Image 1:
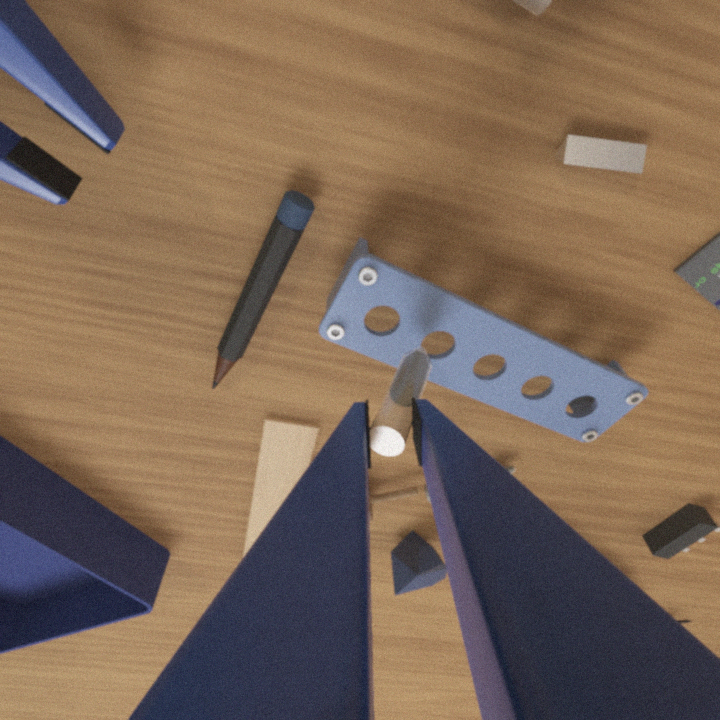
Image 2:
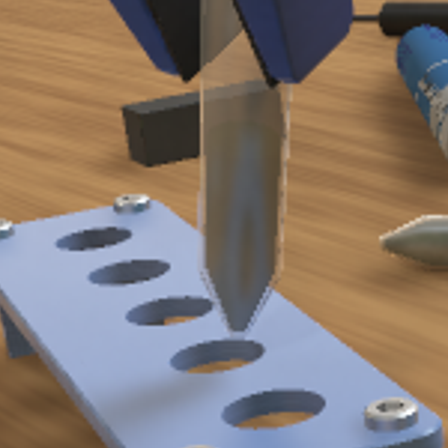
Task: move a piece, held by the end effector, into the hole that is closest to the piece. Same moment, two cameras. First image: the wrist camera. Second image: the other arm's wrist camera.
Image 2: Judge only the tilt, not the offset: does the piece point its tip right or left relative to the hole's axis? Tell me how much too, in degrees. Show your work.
Tip at [237, 332]
30 mm back along its center line: [245, 115]
If it were straight, that would be at [199, 90]
The difference has a component of 40.1 px right
At about 8.6 px/mm, that's 40.1 / 8.6 = 4.7 mm
Its rear end leans asin(4.7 / 30) = 9° that way, so its tip points left
=> left, 9°
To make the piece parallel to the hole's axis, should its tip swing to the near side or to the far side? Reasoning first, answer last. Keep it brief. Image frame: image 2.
If it were straight, the piece would be seen about 72° from end-on
It's seen about 55° from end-on
Its rear end leans 72 - 55 = 17° to the near side, so its tip points to the far side
=> near side
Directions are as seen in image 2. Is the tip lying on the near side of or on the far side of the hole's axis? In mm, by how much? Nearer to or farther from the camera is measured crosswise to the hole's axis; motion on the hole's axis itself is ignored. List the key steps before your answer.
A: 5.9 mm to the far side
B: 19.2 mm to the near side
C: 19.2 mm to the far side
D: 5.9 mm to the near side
Image 2: tip at [237, 332], hole at [217, 355]
Image 1: tip at [421, 349], hole at [438, 345]
Let g be the gap along the axis, d the offset away from image 2's camera, and s the offset to the right in image 2
s ≈ 3.1 mm
In image 2 it looks 2.5 mm out along the axis: 0.95 g + 0.32 d = 2.5
In image 1 it looks -5.7 mm across the axis (right is positive): 0.51 d - 0.86 s = -5.7
Solving: g = 4.6 mm, d = -5.9 mm
=> D
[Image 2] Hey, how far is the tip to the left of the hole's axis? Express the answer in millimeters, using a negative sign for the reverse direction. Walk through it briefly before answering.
Tip at [237, 332], hole at [217, 355]
Gap along the axis ≈ 4.8 mm
Pushed straight in, it lands at [243, 367]
Its miss has a component of 23.9 px right
Scale that way ≈ 7.75 px/mm
Offset = 23.9 / 7.75 = 3.1 mm
=> -3.1
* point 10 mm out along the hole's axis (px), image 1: [442, 362]
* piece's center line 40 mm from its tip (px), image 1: [392, 422]
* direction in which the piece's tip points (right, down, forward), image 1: [0.31, -0.52, 0.79]
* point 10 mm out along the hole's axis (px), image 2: [205, 282]
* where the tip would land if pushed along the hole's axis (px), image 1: [420, 341]
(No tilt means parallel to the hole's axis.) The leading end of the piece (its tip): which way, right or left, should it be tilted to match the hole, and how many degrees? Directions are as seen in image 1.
Left, 17°
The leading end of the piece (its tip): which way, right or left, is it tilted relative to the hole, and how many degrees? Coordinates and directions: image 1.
Right, 17°
